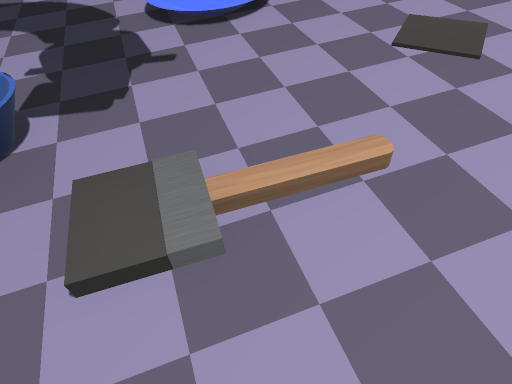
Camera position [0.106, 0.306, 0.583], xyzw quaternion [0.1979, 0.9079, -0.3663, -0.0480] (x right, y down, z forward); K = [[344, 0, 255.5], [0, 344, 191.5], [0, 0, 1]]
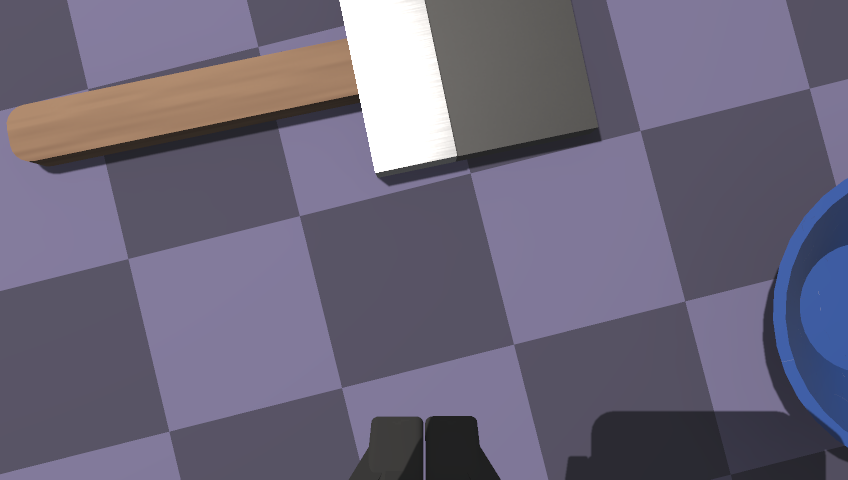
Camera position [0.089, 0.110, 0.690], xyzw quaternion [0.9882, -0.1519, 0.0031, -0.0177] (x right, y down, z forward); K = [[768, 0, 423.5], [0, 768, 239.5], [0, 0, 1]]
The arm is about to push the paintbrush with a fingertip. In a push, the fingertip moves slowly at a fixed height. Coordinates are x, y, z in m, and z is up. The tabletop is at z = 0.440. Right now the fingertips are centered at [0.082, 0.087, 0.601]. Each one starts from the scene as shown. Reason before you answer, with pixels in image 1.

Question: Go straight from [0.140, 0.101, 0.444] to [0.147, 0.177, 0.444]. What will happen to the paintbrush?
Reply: Center of mass: [199, 199]
Path: [98, 148] to [97, 239]
Looking along the push, its line passes 0.055 m right of the center of mass.
Pushing on the right turns it counterclockwise.
Answer: It slides, and turns counterclockwise by about 25° (seen from above).

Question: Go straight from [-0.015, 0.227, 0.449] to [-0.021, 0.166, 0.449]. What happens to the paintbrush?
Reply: Center of mass: [199, 199]
Path: [426, 193] to [365, 127]
Looking along the push, its line passes 0.112 m right of the center of mass.
Pushing on the right turns it counterclockwise.
Answer: It slides, and turns counterclockwise by about 15° (seen from above).

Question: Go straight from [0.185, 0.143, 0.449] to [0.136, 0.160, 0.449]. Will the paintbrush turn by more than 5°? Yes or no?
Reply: Center of mass: [199, 199]
Path: [16, 211] to [113, 203]
The line of the push goes through the center of mass.
That leaves almost no lever to turn it.
Answer: No
